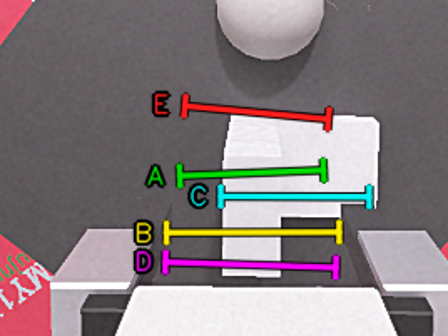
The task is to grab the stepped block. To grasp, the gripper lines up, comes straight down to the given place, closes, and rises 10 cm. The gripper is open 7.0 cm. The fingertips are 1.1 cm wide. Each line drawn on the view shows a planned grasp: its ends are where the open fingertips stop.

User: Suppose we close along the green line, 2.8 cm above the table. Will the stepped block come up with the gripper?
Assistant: Yes.
